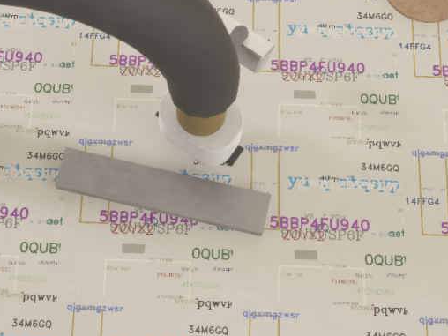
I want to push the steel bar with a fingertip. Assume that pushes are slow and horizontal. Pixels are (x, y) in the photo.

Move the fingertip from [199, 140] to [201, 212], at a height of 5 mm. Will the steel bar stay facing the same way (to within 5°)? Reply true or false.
false

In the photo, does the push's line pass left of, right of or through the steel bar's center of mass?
Right of it

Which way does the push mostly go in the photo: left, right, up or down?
down
